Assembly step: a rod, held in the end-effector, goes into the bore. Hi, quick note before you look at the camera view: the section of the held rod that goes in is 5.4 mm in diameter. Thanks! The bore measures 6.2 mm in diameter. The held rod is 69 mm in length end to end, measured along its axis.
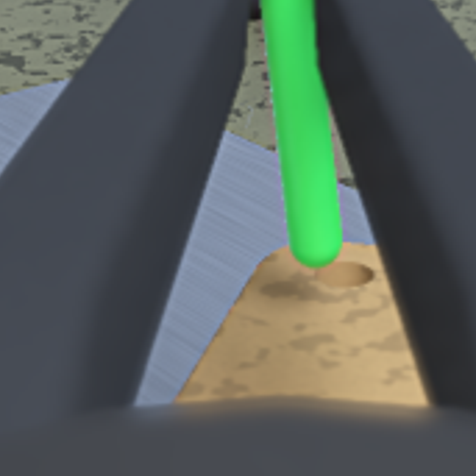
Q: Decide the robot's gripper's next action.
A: Tilt the rod's top 6° to the right, pivoting on its bottom. Shift the rod 3 mm to the right and 8 mm further from the camera. Then slide it straight in.
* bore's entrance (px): (344, 274)
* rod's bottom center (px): (318, 265)
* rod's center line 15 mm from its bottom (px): (301, 118)
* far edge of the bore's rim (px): (344, 261)
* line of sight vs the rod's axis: 66°
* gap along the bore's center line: 4 mm
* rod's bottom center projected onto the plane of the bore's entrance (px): (318, 308)
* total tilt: 6°
